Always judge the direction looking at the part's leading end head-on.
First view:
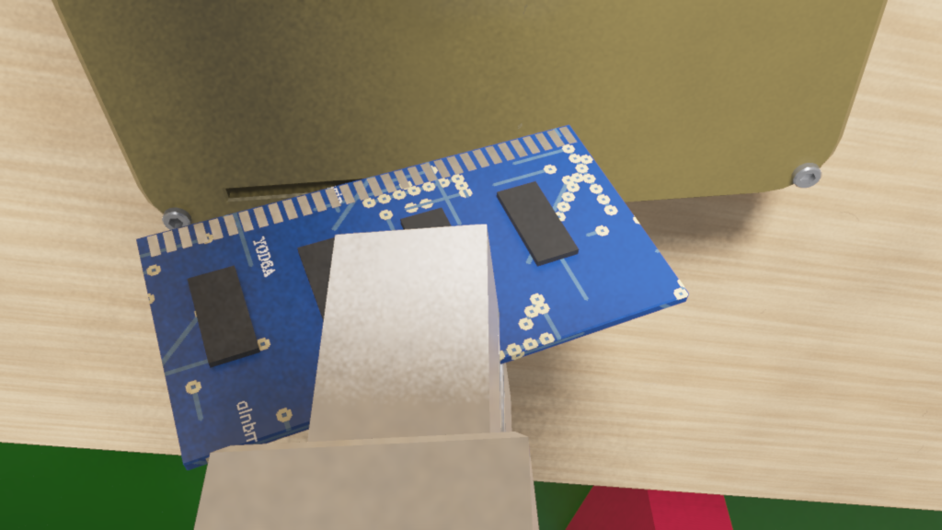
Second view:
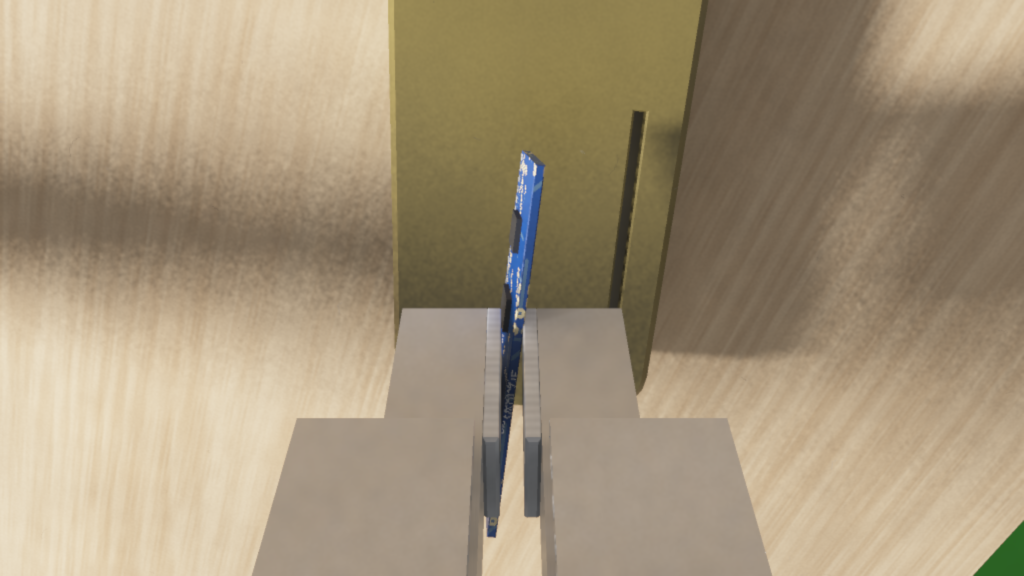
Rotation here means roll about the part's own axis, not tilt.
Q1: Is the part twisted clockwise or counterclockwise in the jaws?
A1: counterclockwise
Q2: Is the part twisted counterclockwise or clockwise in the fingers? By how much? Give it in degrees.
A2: 7° counterclockwise
